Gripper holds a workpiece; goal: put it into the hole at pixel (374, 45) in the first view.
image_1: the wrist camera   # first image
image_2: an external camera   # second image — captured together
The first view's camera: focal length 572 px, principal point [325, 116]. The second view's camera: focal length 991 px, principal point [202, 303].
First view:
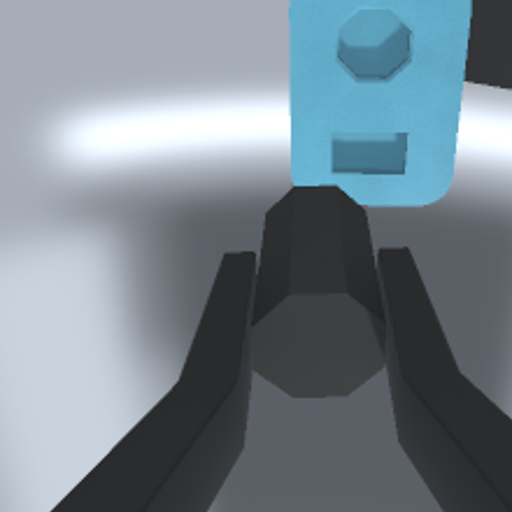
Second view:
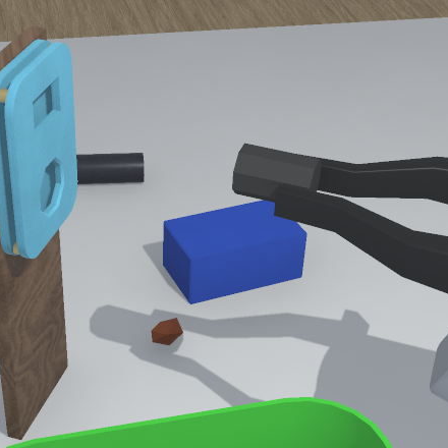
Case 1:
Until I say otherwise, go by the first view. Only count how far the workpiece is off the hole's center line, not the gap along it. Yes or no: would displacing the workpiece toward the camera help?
Yes

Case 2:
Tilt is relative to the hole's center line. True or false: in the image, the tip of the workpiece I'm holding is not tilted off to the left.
False

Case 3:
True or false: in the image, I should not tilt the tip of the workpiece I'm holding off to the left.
True

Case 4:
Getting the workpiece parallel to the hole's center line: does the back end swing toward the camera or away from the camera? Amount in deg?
away, 0.4 degrees

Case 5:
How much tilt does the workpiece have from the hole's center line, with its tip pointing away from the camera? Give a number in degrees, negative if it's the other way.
0.4
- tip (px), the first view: [316, 229]
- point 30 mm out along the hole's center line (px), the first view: [381, 77]
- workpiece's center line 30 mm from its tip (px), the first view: [319, 347]
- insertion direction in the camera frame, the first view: [0.01, -0.38, 0.92]
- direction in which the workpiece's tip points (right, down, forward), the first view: [-0.03, -0.37, 0.93]
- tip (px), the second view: [240, 168]
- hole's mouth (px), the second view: [52, 187]
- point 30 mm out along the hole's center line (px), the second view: [121, 201]
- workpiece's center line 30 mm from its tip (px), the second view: [313, 184]
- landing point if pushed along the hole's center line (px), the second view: [65, 136]
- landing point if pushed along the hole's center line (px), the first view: [322, 93]
